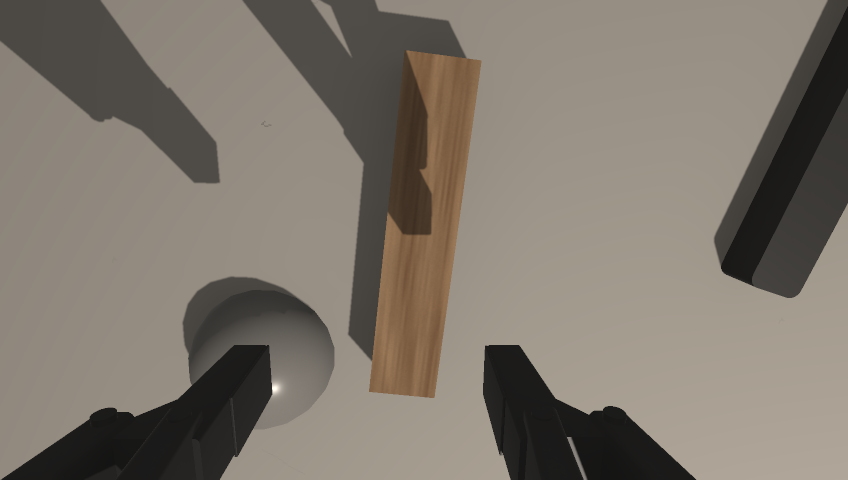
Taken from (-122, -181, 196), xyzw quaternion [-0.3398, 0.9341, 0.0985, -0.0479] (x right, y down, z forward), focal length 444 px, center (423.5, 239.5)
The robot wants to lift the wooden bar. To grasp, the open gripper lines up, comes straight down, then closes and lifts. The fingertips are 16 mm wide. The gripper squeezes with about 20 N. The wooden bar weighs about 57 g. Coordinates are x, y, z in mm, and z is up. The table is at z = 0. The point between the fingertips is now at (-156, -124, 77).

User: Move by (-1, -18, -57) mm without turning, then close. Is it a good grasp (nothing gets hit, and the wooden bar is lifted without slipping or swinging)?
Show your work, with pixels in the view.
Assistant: Open fingertips: (343, 270) and (494, 270)
Their height above the table: 21 mm
Way in: clear.
The fingers overlap it by 4 mm from their tips.
Width at the pads: 29 mm
Once gripped, the pads press on it about 5° from head-on.
Weight: about 57 g
Center of mass: (420, 233), 14 mm horizontally from the middle of where it's gripped
The pads can hold that.
Answer: Yes.
